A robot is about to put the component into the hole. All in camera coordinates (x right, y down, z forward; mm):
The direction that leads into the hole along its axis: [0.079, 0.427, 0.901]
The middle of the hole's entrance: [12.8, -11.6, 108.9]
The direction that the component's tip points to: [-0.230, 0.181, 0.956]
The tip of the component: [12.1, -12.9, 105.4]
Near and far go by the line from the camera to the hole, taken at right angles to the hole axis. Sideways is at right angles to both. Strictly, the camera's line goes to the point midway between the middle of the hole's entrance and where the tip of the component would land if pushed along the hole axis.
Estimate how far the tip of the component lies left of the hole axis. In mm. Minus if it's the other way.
0.3

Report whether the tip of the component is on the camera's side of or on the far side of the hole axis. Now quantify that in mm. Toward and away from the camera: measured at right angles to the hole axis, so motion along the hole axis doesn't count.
Camera's side, 0.4 mm

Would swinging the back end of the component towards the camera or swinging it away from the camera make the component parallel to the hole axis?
Away

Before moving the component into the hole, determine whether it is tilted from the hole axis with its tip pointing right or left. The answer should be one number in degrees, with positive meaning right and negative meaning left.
-19
